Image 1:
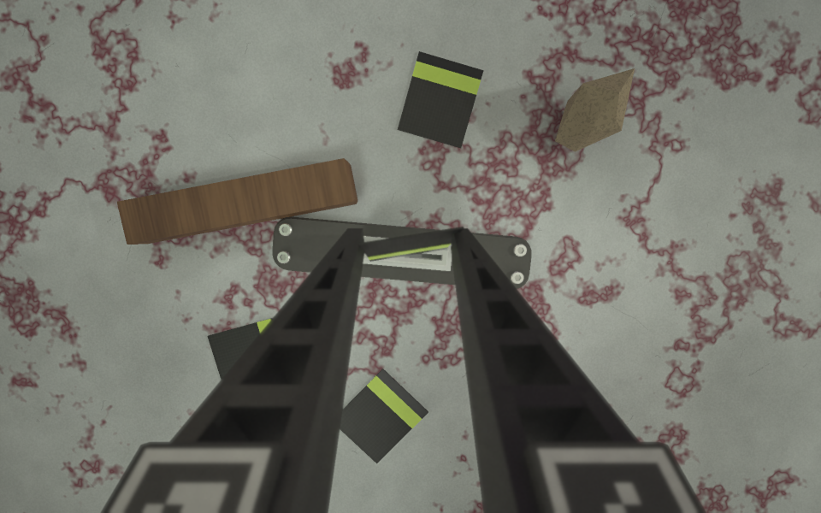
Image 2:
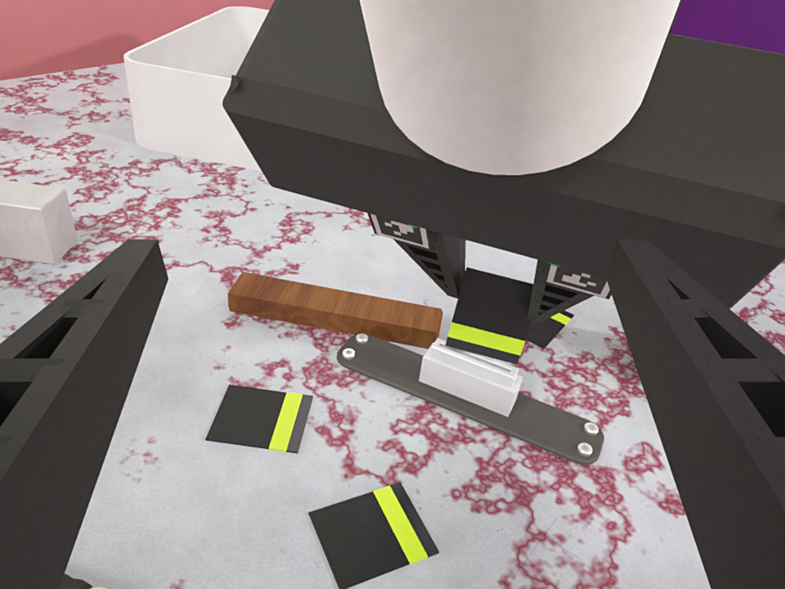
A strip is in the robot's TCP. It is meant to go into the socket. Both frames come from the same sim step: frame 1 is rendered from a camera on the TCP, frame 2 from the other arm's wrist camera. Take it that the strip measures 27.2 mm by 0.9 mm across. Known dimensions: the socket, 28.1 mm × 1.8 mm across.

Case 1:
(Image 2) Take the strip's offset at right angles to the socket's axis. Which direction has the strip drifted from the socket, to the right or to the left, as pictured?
It has drifted to the right.
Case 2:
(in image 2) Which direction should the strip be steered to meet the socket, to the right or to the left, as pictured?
It should be steered to the left.
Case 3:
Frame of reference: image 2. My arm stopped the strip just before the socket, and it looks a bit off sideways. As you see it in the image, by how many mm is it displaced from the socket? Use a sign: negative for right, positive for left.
-2.0 mm
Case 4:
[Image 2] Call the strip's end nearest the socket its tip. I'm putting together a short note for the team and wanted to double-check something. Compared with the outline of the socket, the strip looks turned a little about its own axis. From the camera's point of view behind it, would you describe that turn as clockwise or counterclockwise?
Counterclockwise
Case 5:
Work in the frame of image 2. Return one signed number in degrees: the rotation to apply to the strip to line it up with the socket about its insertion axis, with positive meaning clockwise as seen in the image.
14.4
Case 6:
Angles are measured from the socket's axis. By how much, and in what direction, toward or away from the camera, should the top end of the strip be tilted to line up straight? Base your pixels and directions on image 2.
11.1° toward the camera
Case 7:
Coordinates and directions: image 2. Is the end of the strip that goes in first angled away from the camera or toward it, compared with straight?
toward
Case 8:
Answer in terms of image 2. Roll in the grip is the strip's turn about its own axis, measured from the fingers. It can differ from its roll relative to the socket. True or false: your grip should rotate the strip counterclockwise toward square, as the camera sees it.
False
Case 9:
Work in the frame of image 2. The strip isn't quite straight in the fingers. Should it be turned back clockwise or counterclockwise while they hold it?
It should be turned back clockwise, 9.6 degrees.
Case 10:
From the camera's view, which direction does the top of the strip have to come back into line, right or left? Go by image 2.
Left
